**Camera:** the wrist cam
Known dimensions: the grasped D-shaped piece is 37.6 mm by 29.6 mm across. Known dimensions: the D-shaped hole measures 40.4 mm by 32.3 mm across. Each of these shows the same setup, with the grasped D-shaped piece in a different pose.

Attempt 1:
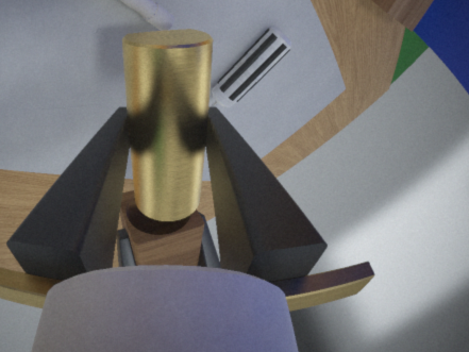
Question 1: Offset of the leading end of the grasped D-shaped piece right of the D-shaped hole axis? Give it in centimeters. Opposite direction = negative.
0.51
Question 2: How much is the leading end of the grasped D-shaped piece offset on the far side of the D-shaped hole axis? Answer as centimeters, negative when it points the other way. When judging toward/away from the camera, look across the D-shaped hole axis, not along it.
-0.19
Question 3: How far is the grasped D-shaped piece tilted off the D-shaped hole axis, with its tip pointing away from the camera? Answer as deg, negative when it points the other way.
0
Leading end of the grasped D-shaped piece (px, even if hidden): x=167, y=197

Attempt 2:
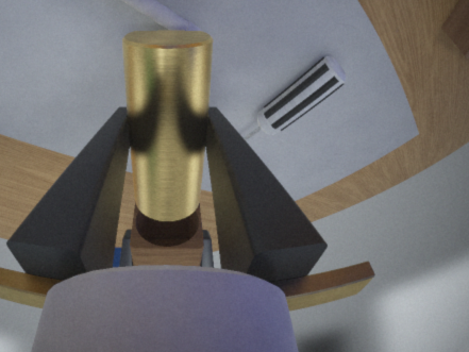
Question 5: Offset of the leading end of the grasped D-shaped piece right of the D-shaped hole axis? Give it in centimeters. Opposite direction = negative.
0.00
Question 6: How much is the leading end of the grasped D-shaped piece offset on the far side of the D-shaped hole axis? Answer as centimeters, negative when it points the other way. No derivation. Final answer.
0.00
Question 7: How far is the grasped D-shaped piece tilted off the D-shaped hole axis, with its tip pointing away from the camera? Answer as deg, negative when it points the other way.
0
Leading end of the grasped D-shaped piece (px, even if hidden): x=167, y=197

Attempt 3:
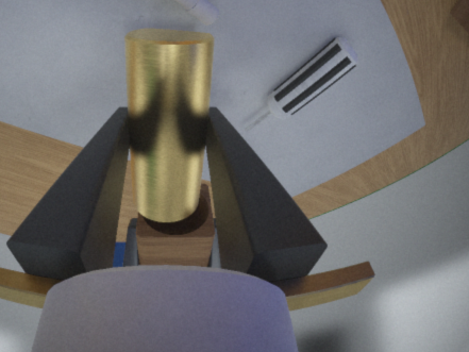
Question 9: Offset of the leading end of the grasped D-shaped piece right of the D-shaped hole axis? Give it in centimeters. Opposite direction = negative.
-0.56
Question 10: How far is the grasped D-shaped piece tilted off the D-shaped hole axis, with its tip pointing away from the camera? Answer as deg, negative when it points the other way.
-3
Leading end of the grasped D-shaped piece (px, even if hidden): x=165, y=199

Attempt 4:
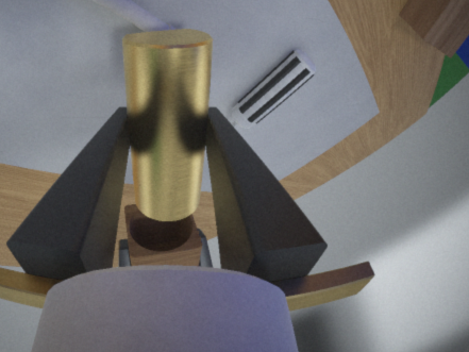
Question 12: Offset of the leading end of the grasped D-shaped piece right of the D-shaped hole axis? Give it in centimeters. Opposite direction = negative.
0.40
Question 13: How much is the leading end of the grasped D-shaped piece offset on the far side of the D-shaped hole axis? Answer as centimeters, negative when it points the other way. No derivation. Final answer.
0.23
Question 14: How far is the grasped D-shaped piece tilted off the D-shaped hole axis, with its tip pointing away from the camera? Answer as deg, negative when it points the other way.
0
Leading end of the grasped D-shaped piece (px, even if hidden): x=167, y=197
